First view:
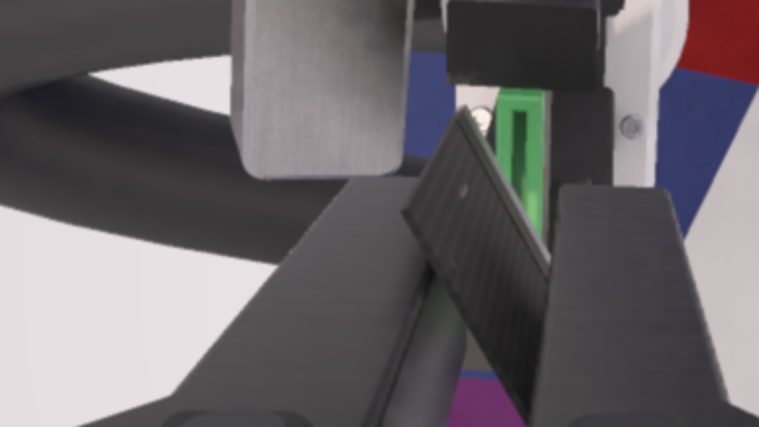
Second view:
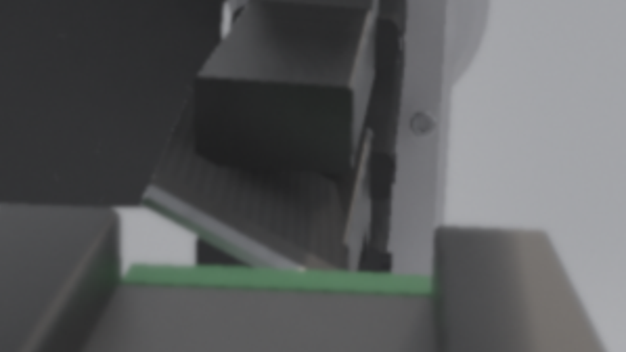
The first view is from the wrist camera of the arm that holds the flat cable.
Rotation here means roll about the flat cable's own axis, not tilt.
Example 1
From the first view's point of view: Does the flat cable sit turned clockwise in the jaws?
No
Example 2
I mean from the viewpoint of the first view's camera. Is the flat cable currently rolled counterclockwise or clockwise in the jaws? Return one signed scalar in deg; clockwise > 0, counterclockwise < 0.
-29
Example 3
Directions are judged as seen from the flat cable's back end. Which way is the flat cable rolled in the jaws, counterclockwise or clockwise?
Counterclockwise
